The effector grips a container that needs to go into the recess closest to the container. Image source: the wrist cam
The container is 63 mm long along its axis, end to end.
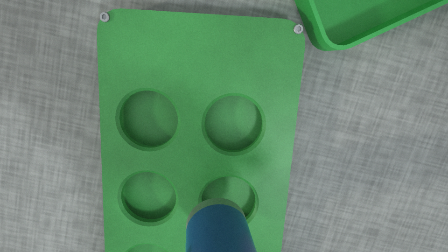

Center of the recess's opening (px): x=228, y=203
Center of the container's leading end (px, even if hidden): x=216, y=222
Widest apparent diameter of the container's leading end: 53 px
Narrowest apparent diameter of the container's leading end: 46 px
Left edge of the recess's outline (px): x=200, y=203
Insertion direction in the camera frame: [0.00, -0.23, 0.97]
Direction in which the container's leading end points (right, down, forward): [-0.11, -0.26, 0.96]
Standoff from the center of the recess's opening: 21 mm
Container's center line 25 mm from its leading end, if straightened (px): x=214, y=248
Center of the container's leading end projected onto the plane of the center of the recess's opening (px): x=216, y=206

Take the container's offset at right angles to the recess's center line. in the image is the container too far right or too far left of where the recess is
too far left

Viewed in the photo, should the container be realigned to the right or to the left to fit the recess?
Right

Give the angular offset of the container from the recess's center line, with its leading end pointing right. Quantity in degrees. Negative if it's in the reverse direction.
-6

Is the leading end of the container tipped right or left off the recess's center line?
Left
